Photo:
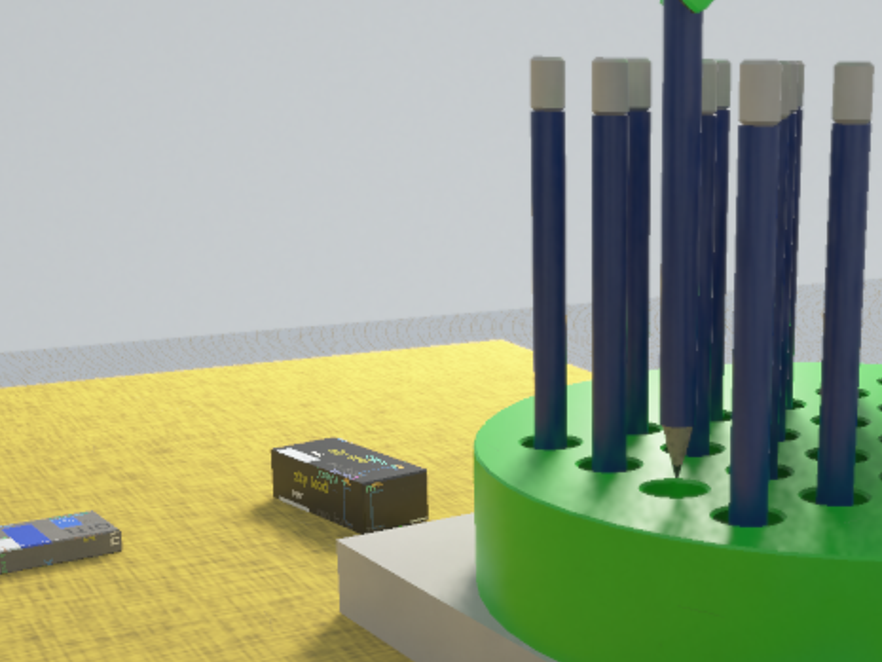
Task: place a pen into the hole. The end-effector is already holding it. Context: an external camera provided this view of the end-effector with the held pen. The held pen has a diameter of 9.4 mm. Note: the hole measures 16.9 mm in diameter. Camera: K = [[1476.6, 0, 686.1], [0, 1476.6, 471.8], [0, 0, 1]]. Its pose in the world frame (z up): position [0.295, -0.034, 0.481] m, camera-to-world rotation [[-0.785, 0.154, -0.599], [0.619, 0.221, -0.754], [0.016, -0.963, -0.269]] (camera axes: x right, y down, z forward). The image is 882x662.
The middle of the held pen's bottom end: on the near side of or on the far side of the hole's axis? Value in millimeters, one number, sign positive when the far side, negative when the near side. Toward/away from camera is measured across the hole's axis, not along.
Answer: -2
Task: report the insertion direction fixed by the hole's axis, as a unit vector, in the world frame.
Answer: [0.00, 0.00, -1.00]
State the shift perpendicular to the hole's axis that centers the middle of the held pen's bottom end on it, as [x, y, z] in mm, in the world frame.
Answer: [-0.7, -1.6, 0.0]
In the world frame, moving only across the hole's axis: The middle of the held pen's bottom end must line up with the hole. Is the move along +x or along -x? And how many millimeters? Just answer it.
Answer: 1 mm -x
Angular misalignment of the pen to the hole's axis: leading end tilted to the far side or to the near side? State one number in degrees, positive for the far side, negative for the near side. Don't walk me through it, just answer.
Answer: 0
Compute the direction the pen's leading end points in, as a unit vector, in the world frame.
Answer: [0.00, 0.00, -1.00]
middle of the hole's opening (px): (674, 488)
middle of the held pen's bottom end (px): (676, 477)
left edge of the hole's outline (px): (641, 487)
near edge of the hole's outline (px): (674, 497)
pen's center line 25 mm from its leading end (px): (678, 380)
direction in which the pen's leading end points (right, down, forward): [-0.02, 0.96, 0.26]
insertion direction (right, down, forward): [-0.02, 0.96, 0.27]
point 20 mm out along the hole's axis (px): (675, 411)
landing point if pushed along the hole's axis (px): (676, 490)
